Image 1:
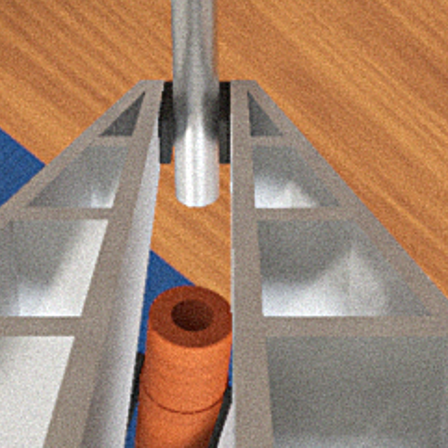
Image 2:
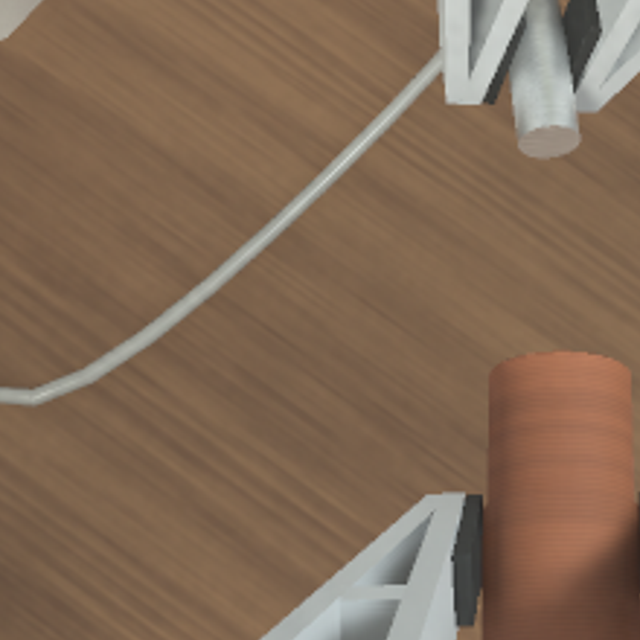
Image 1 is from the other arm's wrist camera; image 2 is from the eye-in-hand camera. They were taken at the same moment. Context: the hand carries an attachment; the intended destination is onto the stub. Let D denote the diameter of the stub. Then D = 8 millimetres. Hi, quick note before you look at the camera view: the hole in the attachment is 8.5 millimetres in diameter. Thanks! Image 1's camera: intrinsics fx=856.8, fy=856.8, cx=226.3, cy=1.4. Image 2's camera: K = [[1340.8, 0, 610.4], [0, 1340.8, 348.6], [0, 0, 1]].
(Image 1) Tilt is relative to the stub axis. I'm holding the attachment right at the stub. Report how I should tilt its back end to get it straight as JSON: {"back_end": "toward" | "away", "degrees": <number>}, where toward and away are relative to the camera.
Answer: {"back_end": "toward", "degrees": 3.3}

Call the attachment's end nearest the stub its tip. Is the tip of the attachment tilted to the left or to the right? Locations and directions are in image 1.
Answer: The tip is tilted to the right.

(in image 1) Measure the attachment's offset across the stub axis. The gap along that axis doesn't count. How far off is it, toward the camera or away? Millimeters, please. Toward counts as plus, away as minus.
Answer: -3.3 mm

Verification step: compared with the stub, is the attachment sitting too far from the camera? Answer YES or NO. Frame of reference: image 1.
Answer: YES

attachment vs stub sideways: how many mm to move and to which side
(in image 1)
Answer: 1.3 mm, right
